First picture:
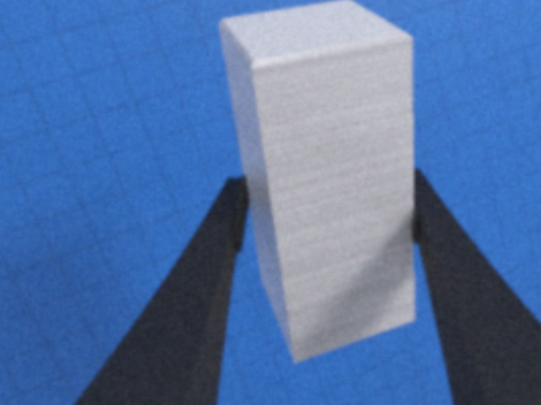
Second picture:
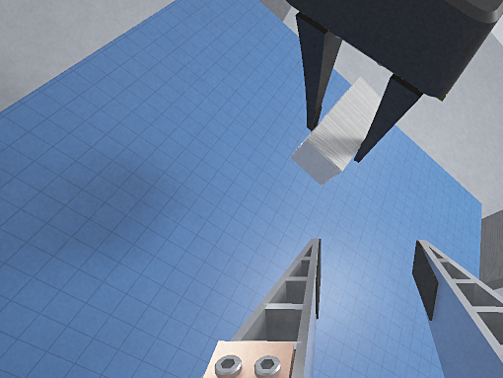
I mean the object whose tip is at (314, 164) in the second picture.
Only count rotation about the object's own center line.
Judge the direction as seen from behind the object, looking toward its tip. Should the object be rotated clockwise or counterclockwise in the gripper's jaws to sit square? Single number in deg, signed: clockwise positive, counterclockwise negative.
18

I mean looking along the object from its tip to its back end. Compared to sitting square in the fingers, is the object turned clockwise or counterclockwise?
Clockwise

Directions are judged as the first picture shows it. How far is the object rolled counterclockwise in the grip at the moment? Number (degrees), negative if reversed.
18

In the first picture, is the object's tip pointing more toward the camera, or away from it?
Away

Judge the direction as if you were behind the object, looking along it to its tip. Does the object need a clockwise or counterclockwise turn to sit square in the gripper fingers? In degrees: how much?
18° clockwise
